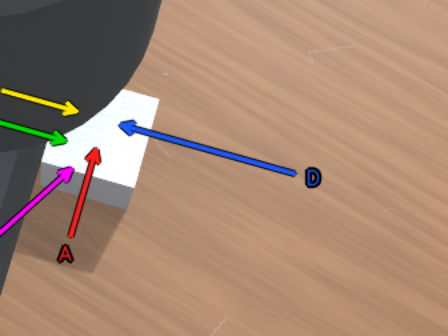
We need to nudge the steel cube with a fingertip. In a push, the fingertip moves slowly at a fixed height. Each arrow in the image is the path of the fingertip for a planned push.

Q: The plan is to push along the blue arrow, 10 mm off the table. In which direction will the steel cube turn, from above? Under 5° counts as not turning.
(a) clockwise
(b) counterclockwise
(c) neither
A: b
